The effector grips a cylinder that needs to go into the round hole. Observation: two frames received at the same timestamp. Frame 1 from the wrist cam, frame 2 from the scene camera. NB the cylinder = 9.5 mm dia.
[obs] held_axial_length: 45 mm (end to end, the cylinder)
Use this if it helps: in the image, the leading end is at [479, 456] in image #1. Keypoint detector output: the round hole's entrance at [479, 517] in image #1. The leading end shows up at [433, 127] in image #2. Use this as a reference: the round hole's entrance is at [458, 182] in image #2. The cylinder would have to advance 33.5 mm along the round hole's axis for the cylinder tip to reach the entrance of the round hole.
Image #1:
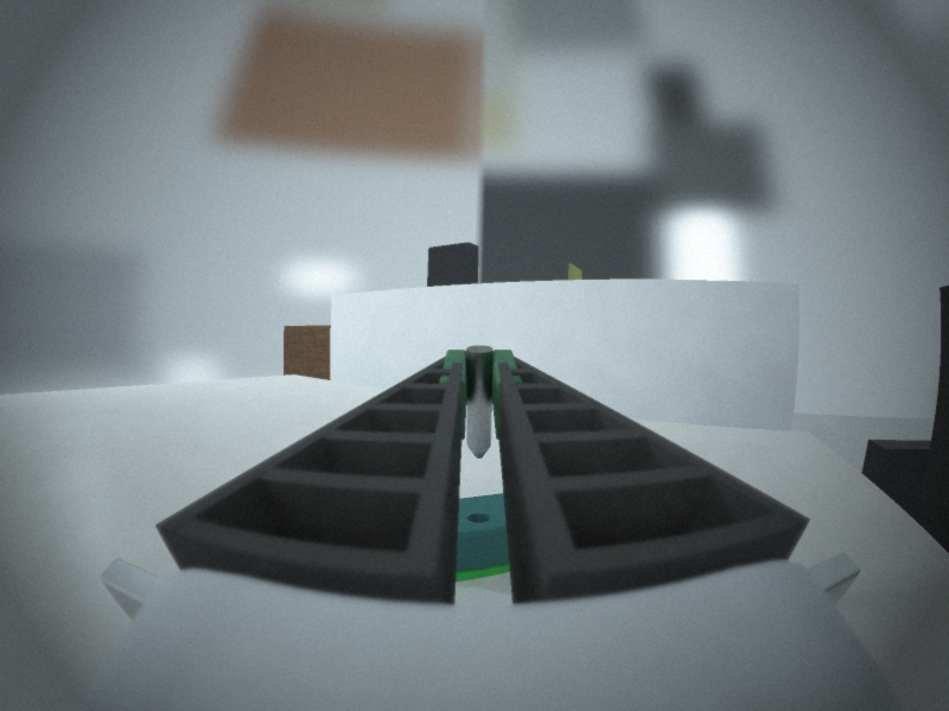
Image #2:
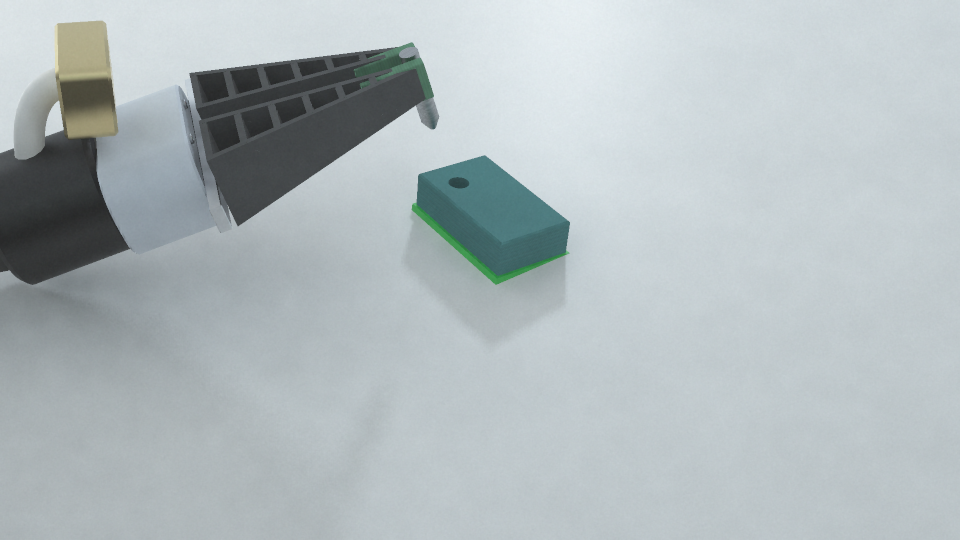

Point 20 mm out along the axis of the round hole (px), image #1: [479, 477]
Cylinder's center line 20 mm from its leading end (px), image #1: [479, 411]
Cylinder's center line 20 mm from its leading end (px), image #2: [422, 95]
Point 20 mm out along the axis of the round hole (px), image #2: [461, 149]
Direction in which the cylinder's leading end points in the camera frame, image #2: [0.24, 0.74, 0.63]
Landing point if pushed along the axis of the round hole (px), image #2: [429, 184]
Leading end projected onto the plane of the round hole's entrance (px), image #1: [478, 532]
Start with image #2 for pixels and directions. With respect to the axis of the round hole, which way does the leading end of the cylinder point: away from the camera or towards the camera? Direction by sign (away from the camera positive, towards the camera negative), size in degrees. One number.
6
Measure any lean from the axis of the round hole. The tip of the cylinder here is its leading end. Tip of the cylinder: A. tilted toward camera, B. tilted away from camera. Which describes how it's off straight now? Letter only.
B
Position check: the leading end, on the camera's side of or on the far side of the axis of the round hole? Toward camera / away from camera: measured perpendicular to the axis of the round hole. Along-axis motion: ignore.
Camera's side
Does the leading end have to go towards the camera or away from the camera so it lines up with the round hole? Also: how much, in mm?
4.2 mm away
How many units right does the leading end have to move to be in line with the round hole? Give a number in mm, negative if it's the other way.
15.3
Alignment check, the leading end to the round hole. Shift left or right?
Right
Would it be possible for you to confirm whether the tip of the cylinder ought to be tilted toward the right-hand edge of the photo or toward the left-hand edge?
It ought to be tilted toward the left-hand edge.
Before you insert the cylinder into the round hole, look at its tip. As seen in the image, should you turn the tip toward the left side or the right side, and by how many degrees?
The left side, 19 degrees
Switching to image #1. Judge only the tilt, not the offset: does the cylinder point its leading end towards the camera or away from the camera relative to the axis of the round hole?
Away
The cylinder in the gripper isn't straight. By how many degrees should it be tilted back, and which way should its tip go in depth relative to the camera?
19°, tip toward the camera
